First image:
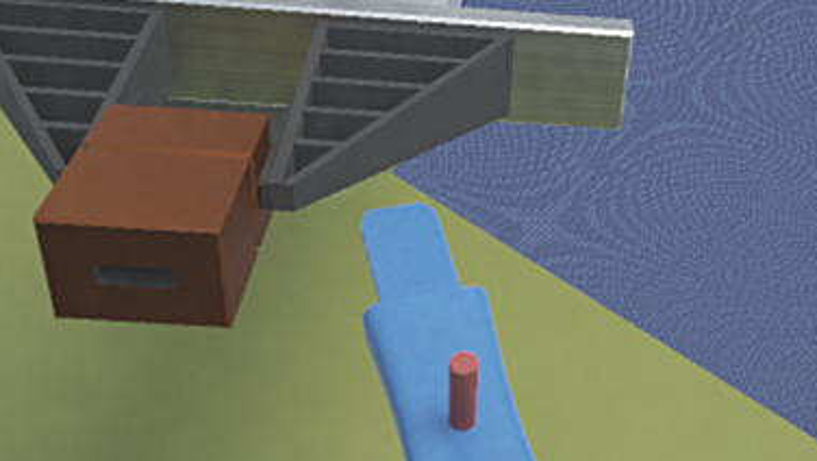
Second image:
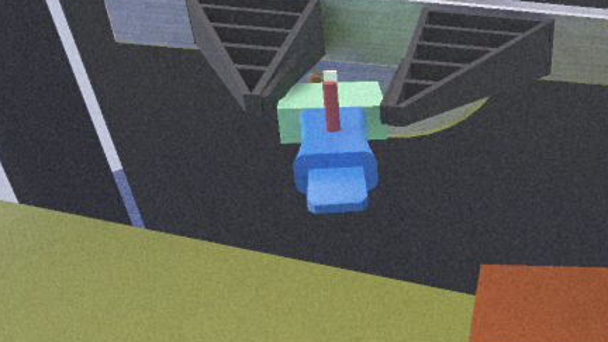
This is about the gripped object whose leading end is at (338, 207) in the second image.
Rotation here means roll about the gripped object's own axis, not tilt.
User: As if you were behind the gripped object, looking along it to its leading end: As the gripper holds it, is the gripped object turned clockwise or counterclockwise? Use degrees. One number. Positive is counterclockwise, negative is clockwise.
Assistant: -3

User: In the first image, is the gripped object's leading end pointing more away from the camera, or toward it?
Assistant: away

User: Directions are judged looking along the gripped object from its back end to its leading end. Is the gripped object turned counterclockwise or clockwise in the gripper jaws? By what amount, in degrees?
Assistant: 3 degrees clockwise

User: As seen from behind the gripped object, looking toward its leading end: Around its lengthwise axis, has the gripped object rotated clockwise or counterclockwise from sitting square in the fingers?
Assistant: clockwise
